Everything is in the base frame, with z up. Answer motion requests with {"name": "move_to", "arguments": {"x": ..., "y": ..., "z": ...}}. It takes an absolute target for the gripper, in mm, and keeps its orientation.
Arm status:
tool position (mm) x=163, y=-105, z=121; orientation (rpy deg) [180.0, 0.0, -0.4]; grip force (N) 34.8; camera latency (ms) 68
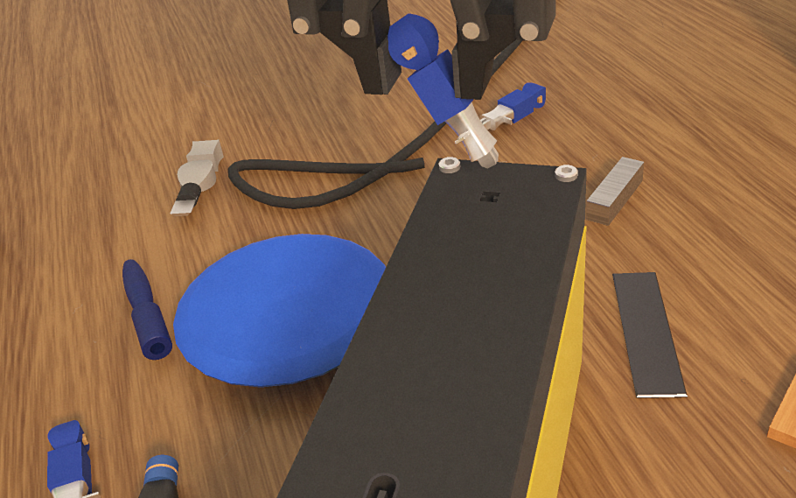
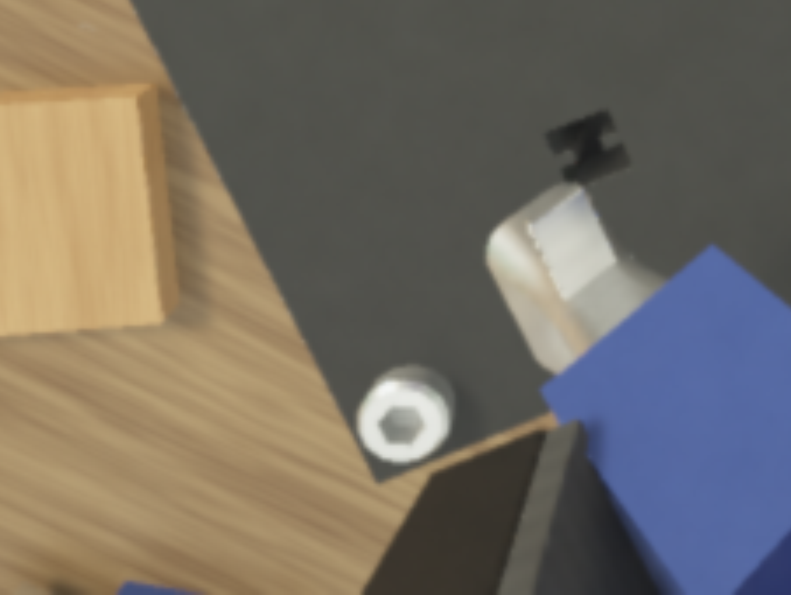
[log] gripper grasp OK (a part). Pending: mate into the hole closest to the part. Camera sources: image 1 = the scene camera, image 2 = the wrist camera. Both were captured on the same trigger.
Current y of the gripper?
-105 mm
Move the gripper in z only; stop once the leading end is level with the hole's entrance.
{"name": "move_to", "arguments": {"x": 163, "y": -105, "z": 109}}
